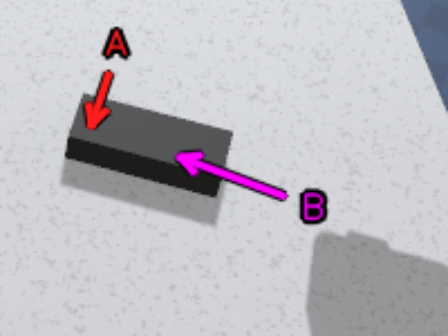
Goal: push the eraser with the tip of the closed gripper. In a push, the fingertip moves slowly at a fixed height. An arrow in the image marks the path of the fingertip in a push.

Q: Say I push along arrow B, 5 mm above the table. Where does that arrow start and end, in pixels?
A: From [283, 195] to [180, 157]

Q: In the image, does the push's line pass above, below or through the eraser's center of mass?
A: Through it

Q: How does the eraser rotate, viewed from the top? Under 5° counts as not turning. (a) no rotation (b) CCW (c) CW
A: a
